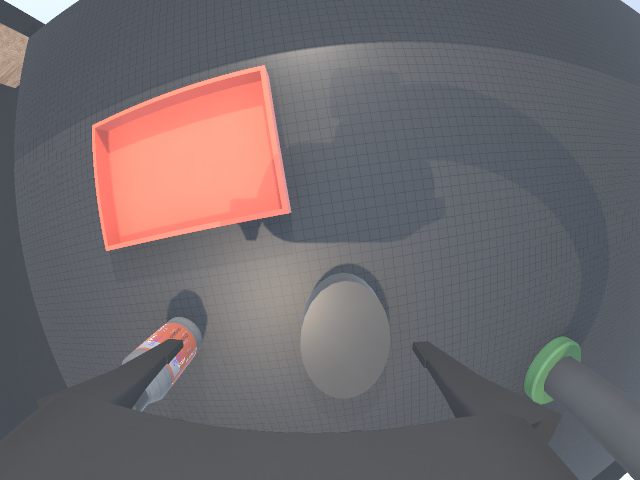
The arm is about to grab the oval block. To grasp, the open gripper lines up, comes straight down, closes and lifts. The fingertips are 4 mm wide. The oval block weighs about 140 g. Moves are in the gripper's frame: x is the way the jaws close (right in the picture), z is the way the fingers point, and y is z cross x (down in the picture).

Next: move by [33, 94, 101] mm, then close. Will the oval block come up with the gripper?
No
